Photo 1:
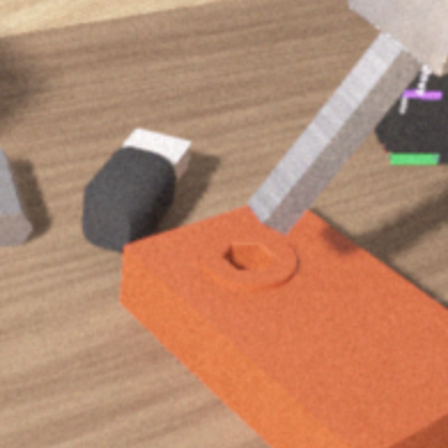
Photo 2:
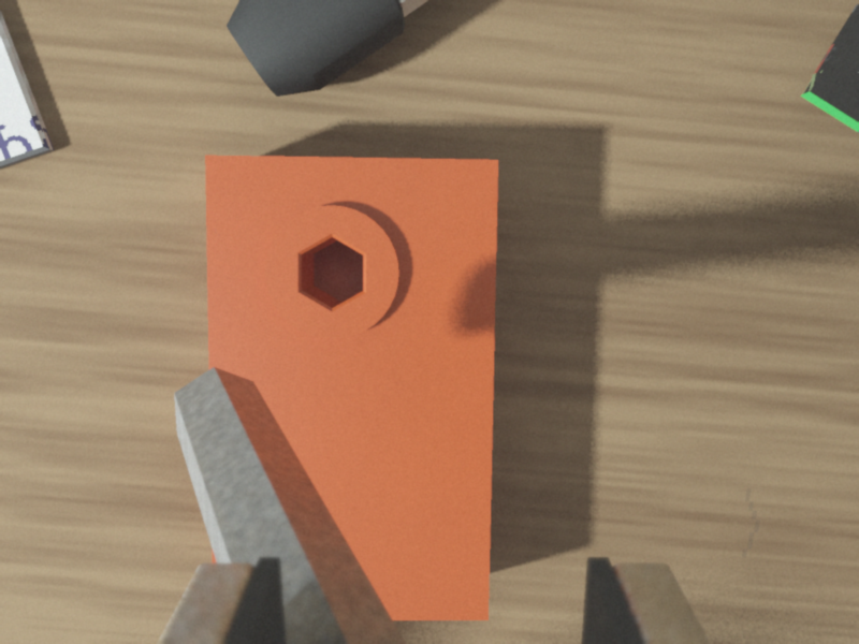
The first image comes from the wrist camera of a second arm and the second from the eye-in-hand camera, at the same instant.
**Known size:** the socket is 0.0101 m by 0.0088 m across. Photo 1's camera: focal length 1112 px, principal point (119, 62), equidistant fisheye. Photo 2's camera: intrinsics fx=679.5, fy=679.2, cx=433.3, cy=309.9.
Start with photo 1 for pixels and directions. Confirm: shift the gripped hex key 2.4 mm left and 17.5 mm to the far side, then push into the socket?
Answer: Not yet. Tilt the gripped hex key's tail end 29° left and 9° to the near side, pivoting on its tip. Then make that move, and slide it straight in.

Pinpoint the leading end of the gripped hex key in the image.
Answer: (267, 217)

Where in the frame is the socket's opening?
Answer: (248, 256)

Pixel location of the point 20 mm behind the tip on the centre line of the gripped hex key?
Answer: (340, 128)

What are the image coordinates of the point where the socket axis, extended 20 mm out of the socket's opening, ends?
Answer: (261, 166)

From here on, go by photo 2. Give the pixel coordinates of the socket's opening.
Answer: (332, 272)

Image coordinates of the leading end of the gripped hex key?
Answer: (214, 404)

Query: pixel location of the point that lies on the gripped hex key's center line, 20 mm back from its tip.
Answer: (257, 503)

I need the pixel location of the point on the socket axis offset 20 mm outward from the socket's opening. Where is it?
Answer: (308, 279)

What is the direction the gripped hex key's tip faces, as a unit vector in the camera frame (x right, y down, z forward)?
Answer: [-0.46, -0.32, 0.83]

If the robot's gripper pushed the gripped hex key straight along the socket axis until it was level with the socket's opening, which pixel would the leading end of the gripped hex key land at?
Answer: (258, 371)

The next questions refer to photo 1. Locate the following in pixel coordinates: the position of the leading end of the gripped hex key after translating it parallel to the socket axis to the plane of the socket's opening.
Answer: (252, 312)

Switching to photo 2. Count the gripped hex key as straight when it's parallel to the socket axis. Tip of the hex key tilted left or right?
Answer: Left

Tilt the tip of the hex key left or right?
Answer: Right
